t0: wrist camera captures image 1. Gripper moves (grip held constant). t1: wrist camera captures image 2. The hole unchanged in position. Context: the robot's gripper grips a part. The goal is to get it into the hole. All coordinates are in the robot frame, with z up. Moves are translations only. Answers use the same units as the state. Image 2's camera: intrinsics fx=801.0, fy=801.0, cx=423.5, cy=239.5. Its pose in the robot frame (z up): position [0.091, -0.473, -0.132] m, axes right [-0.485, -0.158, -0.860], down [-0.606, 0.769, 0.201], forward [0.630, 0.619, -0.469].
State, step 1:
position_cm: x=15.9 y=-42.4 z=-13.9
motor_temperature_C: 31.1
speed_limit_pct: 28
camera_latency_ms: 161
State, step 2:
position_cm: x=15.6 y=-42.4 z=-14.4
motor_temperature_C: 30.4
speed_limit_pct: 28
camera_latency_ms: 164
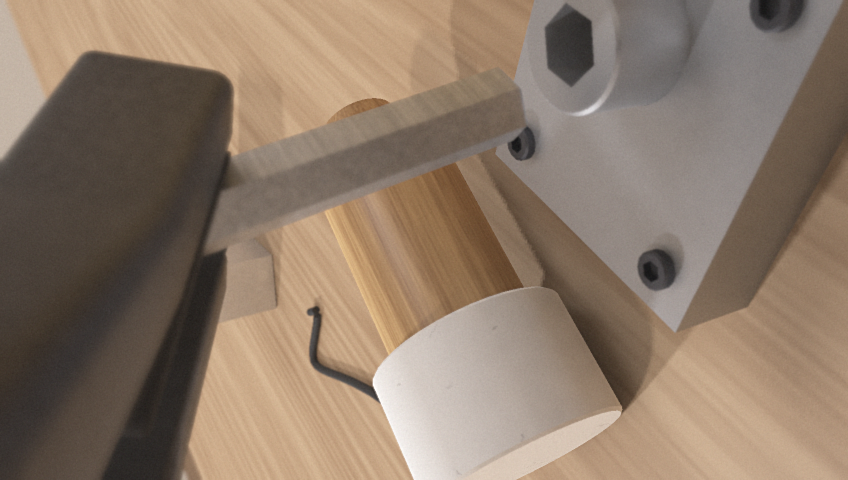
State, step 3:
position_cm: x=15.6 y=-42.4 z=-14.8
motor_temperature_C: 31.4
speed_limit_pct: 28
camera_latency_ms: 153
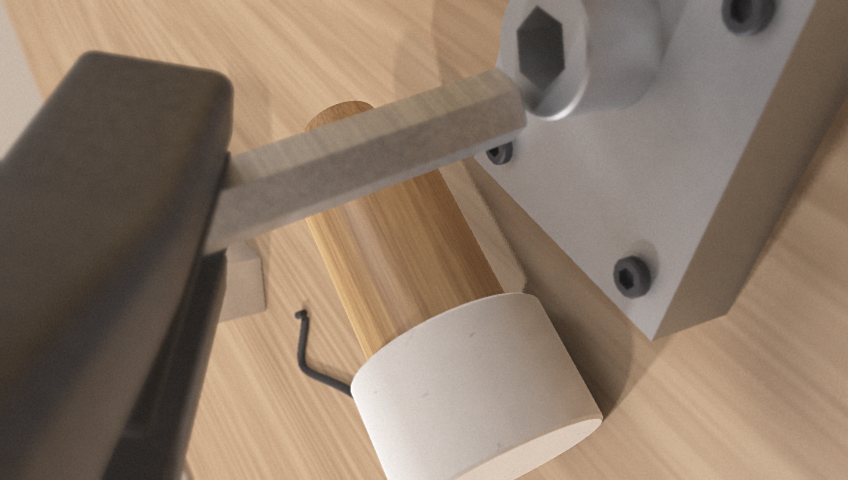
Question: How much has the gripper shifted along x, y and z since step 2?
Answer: x=0.0 y=0.0 z=-0.4
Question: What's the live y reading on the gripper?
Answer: -42.4 cm
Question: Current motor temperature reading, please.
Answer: 31.4 C
